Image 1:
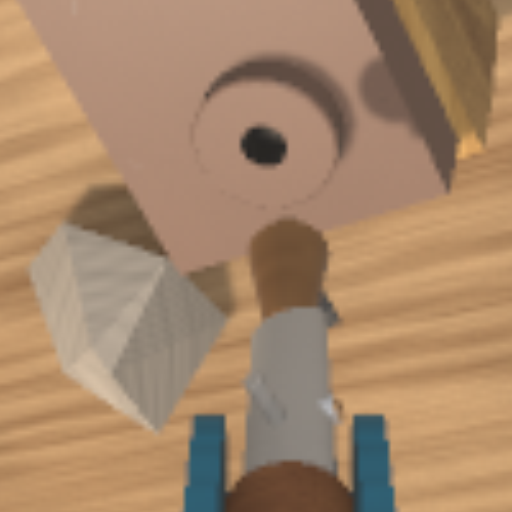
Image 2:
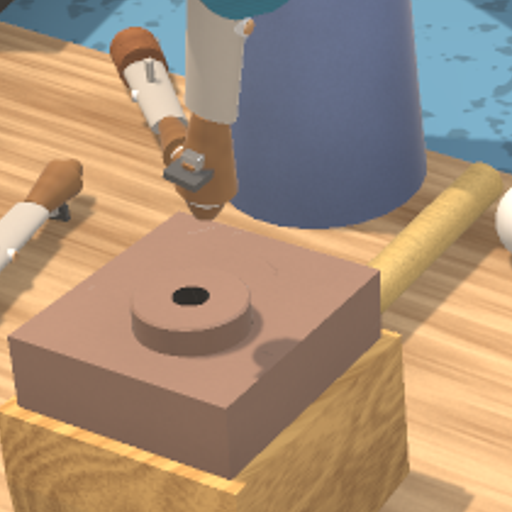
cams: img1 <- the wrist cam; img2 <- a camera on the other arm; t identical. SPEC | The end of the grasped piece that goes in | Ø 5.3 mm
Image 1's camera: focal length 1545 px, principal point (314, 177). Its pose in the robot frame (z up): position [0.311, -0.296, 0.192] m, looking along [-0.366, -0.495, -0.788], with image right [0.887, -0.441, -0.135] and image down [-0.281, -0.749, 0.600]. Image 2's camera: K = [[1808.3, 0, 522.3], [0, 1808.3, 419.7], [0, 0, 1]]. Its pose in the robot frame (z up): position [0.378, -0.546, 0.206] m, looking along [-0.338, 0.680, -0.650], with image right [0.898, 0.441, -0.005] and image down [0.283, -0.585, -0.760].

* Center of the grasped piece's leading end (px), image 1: (288, 229)
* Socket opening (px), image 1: (264, 146)
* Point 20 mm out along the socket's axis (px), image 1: (224, 243)
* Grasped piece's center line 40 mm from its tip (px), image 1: (289, 492)
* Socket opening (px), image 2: (190, 296)
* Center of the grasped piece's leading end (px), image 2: (204, 213)
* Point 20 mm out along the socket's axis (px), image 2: (180, 172)
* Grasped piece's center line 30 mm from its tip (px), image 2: (215, 25)
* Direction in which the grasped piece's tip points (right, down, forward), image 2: [-0.17, 0.71, 0.68]
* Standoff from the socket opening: 16.4 mm
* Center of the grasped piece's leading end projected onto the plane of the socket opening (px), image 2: (212, 314)
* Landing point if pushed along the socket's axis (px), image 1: (315, 151)
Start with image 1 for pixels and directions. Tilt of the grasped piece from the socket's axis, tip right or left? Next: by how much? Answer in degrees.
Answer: Left, 10°
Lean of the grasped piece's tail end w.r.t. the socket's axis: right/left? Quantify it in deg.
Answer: Right, 10°
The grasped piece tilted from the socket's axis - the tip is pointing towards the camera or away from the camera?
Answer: Away
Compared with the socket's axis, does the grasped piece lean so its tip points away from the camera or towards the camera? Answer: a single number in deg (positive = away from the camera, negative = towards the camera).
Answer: 4
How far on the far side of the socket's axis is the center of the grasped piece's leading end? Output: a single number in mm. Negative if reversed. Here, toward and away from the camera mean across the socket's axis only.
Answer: -1.9
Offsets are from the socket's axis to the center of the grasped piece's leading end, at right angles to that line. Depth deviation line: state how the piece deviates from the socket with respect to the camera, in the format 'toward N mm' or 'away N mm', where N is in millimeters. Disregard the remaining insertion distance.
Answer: toward 1.9 mm
